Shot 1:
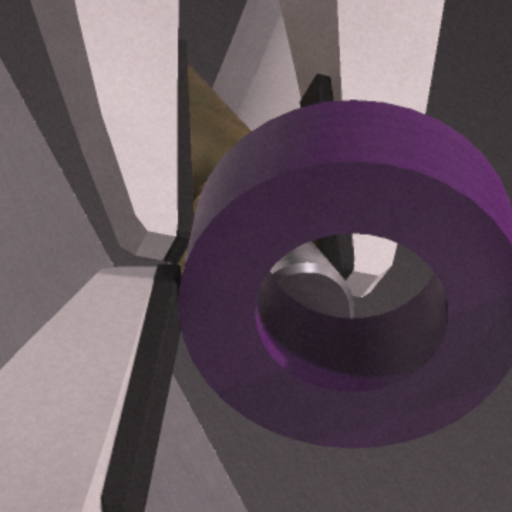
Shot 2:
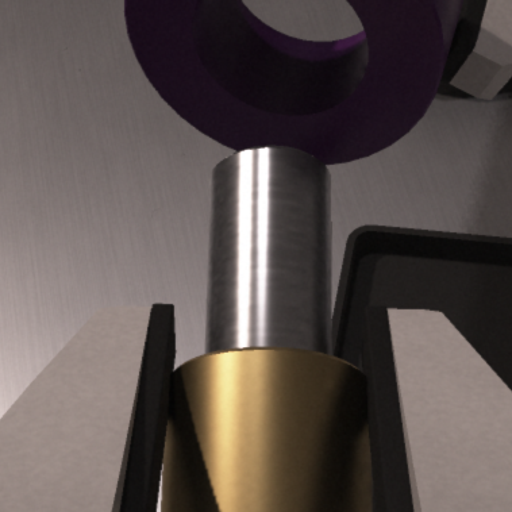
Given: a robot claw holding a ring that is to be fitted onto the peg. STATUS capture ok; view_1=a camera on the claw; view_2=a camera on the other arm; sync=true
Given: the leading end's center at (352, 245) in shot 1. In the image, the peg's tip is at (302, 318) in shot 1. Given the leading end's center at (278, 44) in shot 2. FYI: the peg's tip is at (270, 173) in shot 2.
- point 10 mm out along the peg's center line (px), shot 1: (328, 355)
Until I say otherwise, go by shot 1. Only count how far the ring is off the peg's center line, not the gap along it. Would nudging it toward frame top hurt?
Yes
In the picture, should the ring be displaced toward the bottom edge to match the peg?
Yes
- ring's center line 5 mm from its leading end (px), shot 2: (290, 14)
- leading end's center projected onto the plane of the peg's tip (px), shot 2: (277, 112)
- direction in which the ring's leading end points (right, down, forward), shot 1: [0.07, -0.58, 0.81]
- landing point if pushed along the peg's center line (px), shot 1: (328, 219)
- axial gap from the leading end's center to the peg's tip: 8.2 mm
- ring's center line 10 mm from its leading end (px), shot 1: (351, 298)
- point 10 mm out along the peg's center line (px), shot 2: (271, 95)
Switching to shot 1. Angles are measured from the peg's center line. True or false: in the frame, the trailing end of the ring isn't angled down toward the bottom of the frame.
False
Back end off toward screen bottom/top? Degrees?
Toward screen bottom, 11°
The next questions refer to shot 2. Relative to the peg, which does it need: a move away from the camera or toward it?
away
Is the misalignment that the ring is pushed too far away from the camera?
No
